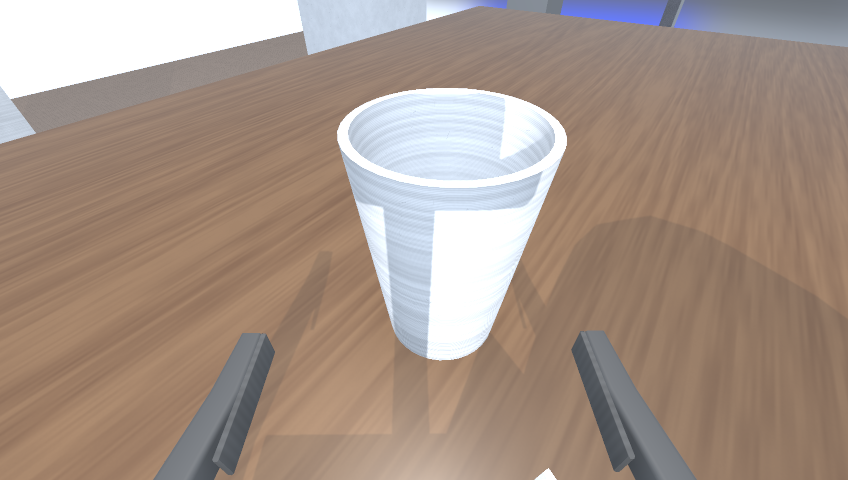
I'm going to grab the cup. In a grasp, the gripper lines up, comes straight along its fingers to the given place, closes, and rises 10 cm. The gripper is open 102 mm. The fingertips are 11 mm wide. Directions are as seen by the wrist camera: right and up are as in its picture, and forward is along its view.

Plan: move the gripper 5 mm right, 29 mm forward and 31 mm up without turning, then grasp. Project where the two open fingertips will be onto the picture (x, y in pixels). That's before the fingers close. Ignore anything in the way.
[311, 248] and [557, 246]

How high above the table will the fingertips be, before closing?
54 mm

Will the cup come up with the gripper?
Yes.

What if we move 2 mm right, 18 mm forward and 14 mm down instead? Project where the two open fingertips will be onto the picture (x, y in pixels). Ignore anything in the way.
[296, 365] and [559, 363]

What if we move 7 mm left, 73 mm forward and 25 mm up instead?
[315, 257] and [505, 256]

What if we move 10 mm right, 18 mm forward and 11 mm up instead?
[317, 300] and [582, 299]

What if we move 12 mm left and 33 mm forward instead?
[275, 320] and [513, 318]

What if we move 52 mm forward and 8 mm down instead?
[317, 327] and [529, 326]

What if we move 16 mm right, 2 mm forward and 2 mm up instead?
[321, 333] and [619, 331]
